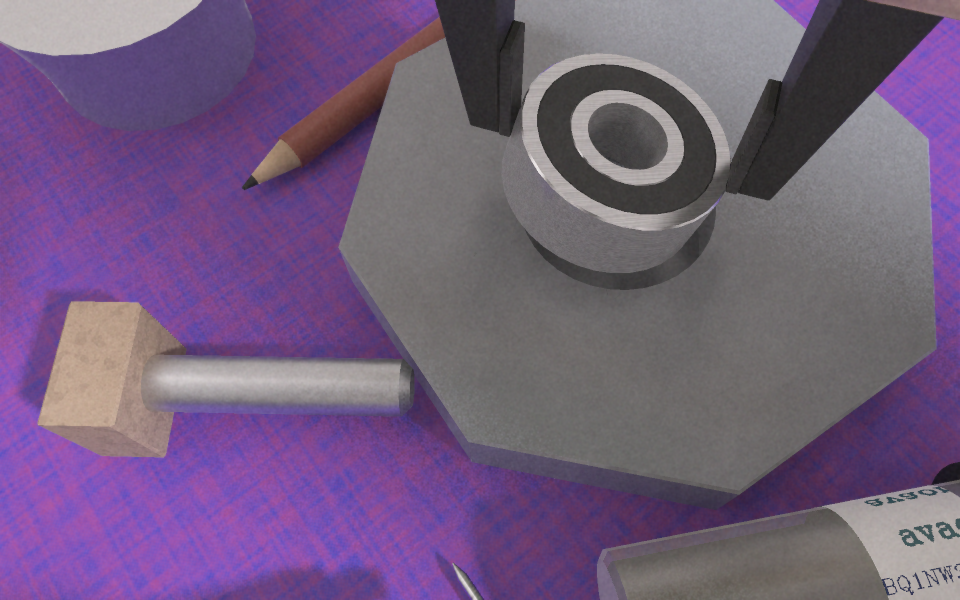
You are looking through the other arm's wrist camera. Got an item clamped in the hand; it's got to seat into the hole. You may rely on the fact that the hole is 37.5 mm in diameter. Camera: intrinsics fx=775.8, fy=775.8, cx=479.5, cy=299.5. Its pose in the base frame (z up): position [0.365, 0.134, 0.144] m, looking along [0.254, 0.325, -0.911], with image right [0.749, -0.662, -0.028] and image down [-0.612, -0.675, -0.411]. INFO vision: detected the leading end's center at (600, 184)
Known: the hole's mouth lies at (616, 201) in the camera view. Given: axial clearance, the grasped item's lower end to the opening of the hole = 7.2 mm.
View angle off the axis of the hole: 32 degrees
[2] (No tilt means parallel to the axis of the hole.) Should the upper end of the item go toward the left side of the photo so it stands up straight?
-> Yes
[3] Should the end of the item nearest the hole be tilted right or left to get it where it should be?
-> right
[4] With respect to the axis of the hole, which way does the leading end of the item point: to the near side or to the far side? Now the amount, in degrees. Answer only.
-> 7 degrees to the near side
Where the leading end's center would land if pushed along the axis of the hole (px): (596, 205)
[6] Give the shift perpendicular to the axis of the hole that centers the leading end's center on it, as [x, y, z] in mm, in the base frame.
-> [3.5, -2.1, 0.0]
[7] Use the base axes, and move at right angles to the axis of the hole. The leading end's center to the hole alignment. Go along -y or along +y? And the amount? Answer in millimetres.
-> 2 mm -y
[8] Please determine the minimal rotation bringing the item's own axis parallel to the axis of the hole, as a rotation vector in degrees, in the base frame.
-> [-6, -12, 0]
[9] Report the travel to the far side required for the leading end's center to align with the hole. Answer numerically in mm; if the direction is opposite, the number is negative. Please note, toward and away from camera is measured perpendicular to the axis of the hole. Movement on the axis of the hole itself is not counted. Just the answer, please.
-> 2
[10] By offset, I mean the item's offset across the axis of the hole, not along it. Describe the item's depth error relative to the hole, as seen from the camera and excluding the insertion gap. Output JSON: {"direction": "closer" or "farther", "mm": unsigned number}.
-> {"direction": "closer", "mm": 2}
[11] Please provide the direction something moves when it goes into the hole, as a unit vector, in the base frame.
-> [0.00, 0.00, -1.00]
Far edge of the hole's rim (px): (634, 123)
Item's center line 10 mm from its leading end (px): (619, 150)
